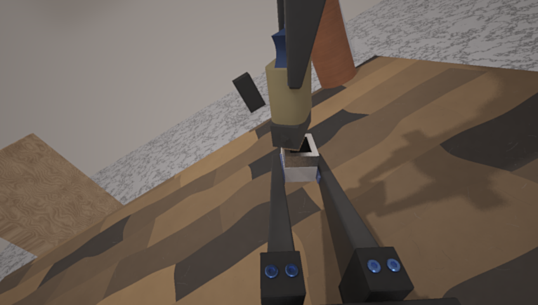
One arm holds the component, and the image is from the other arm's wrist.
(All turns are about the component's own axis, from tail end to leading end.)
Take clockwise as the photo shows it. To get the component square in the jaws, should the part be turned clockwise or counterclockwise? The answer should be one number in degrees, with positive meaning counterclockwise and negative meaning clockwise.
23
